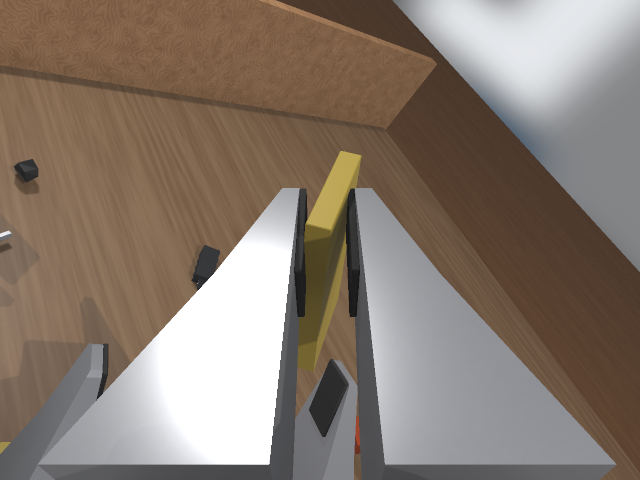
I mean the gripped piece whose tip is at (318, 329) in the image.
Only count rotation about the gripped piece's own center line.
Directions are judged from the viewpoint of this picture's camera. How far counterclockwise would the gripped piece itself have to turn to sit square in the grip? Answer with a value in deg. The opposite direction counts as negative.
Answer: 16
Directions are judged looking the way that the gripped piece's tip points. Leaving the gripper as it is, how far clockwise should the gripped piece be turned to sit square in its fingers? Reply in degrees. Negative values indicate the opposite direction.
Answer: -16
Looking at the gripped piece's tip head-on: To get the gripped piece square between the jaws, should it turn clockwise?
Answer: yes
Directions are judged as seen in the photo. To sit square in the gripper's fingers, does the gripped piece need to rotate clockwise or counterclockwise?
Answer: counterclockwise
